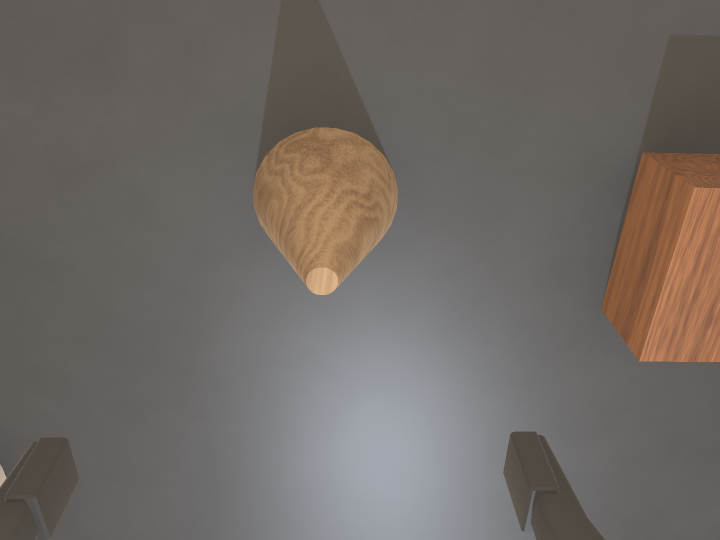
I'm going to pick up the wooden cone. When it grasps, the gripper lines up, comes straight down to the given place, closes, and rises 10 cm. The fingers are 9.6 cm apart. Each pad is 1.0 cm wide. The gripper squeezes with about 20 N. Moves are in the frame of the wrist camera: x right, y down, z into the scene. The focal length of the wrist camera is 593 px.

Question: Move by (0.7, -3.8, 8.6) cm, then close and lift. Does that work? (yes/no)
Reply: no

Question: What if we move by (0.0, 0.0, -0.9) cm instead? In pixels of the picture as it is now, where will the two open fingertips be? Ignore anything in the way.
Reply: (54, 471) and (516, 465)

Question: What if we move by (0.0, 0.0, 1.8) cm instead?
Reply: (109, 435) and (488, 430)

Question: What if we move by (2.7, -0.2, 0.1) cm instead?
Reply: (200, 447) and (625, 442)

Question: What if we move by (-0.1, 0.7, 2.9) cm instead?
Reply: (123, 449) and (477, 444)

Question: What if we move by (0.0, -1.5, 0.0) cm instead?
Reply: (74, 388) and (506, 384)

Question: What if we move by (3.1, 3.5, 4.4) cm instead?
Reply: (251, 530) and (573, 524)

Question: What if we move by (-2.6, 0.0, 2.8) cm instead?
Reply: (27, 424) and (385, 420)
